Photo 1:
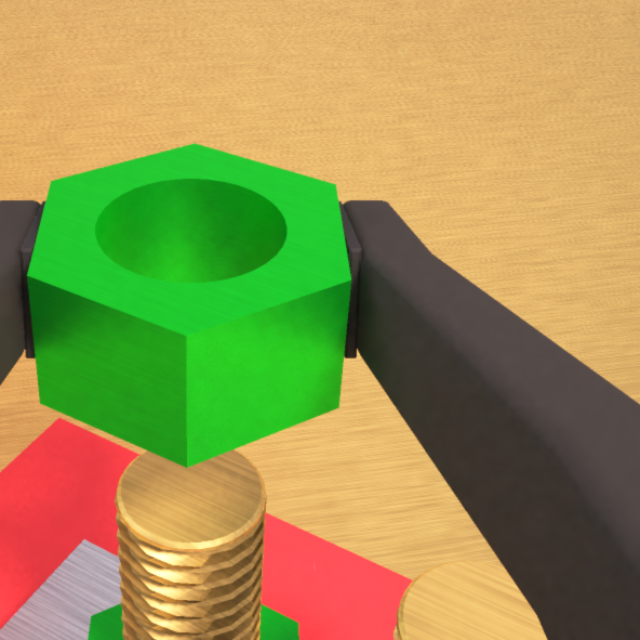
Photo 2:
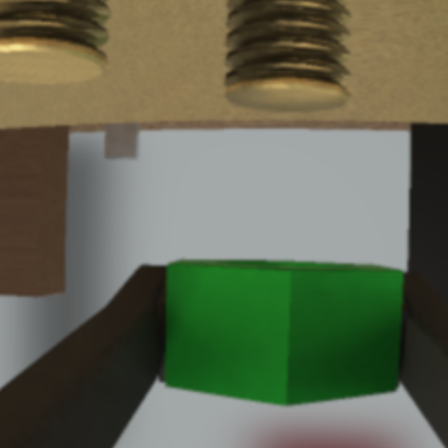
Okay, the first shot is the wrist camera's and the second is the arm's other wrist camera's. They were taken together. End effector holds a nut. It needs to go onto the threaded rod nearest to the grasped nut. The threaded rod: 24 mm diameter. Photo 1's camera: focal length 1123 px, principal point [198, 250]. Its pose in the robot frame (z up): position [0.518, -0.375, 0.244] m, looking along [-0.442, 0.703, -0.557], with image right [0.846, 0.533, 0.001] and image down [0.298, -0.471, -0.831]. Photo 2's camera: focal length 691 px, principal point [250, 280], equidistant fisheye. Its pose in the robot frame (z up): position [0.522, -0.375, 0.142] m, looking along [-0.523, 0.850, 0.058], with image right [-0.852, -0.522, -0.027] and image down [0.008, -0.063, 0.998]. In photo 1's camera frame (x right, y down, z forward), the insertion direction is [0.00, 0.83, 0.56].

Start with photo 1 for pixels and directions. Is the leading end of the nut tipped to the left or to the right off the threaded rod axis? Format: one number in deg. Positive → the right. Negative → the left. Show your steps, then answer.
Leading end at [191, 352]
20 mm back along its center line: [191, 229]
If it were straight, that would be at [190, 229]
The difference has a component of 0.4 px to the right
At about 7.88 px/mm, that's 0.4 / 7.88 = 0.1 mm
Its back end leans asin(0.1 / 20) = 0° that way
=> 0

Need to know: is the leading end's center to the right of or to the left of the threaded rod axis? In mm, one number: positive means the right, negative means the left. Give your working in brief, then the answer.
Leading end at [191, 352], threaded rod at [191, 488]
Gap along the axis ≈ 29.9 mm
Pushed straight on, it lands at [191, 506]
Its miss has a component of 0.3 px to the right
Scale that way ≈ 6.53 px/mm
Offset = 0.3 / 6.53 = 0.0 mm
=> 0.0

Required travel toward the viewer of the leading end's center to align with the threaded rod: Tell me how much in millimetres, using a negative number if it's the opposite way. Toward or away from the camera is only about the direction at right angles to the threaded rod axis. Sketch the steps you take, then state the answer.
Photo 1: leading end at [191, 352], threaded rod at [191, 488]
Photo 2: leading end at [282, 263], threaded rod at [286, 101]
Let g be the gap along the axis, d the offset away from photo 1's camera, and s the offset to the right in photo 1
s ≈ 0.1 mm
In photo 1 it looks 18.1 mm out along the axis: 0.7 g + 0.72 d = 18.1
In photo 2 it looks 28.5 mm out along the axis: 0.98 g + 0.2 d - 0.01 s = 28.5
Solving: g = 29.9 mm, d = -3.9 mm
=> -3.9
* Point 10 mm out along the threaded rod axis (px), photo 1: [191, 440]
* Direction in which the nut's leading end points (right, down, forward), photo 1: [0.00, 0.83, 0.56]
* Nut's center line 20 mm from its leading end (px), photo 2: [279, 374]
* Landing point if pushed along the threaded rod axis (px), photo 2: [286, 96]
